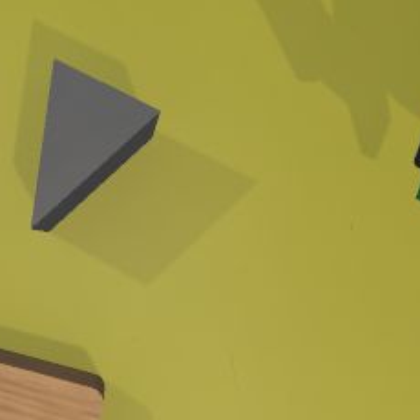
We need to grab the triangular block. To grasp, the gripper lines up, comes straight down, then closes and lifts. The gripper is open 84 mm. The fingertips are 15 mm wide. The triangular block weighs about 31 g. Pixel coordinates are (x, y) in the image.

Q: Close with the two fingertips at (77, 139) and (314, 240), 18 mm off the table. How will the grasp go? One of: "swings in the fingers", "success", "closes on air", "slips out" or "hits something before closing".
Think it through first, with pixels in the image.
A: Way in: a finger hits the triangular block at (44, 141).
Answer: hits something before closing
